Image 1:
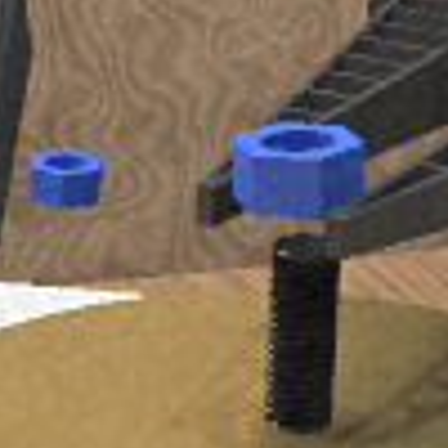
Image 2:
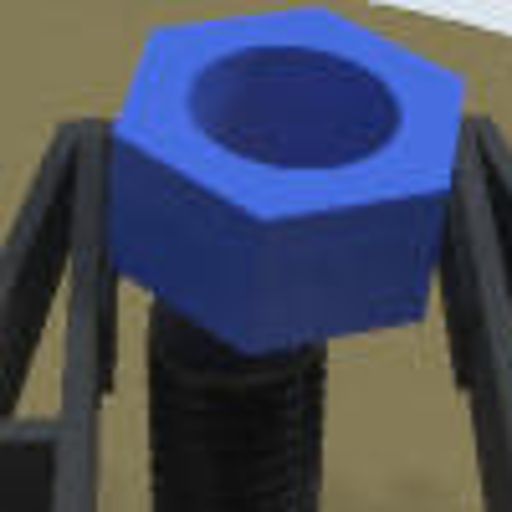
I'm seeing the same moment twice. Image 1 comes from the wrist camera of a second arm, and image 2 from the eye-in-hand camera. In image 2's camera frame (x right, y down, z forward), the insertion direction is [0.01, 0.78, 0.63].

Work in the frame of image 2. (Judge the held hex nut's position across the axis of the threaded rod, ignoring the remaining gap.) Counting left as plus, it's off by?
-2.5 mm
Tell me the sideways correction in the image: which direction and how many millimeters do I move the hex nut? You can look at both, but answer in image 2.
Left, 2.5 mm
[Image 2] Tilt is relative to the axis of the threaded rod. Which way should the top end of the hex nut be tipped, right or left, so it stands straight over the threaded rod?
It should be tipped left.
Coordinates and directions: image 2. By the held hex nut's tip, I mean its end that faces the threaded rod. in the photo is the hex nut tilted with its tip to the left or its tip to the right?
left
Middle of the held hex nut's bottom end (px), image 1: (299, 200)
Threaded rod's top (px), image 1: (307, 245)
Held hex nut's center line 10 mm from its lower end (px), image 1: (297, 141)
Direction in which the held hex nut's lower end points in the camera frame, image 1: [0.02, 0.97, 0.24]
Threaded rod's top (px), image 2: (236, 315)
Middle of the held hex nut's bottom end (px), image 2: (277, 240)
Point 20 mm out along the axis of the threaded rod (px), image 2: (238, 59)
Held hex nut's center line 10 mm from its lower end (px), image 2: (293, 107)
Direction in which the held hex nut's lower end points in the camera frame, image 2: [-0.07, 0.78, 0.62]
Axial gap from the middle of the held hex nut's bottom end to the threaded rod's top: 0.0071 m
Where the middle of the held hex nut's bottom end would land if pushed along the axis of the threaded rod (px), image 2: (275, 325)
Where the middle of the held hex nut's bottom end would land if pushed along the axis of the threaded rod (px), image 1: (297, 240)
